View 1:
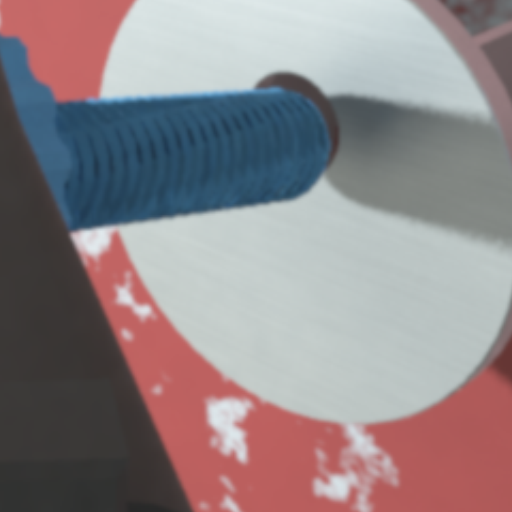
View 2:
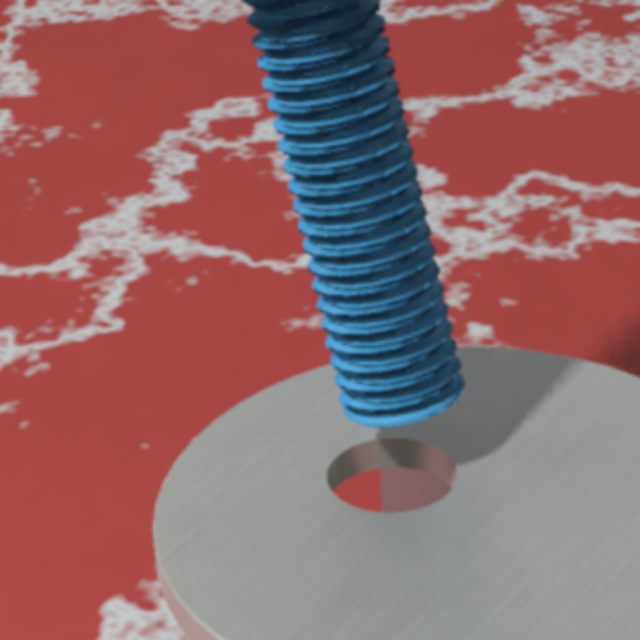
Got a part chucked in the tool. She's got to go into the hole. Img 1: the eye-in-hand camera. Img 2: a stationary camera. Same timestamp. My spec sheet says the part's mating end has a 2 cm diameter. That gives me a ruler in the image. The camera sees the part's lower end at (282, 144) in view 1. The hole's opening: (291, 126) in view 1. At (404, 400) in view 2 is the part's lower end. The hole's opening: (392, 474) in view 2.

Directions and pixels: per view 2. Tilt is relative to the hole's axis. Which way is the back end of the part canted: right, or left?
It's canted left.
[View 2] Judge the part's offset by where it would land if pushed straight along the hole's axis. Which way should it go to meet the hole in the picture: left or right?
Left
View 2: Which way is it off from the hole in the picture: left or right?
Right
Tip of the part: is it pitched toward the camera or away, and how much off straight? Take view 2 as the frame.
Toward, 9°
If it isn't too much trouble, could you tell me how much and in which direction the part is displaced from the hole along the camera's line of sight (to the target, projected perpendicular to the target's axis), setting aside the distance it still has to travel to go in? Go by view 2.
5.4 mm away from the camera
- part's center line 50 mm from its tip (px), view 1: (89, 164)
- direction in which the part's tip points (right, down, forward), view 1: [0.76, -0.08, 0.65]
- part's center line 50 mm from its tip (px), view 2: (333, 95)
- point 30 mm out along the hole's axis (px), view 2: (387, 309)
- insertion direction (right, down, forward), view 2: [0.05, 0.80, 0.60]
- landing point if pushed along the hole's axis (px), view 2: (405, 454)
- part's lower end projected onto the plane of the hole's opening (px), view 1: (318, 128)
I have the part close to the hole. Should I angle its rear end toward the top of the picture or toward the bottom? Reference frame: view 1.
Bottom
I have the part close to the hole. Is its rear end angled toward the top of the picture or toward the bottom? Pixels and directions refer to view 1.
Top
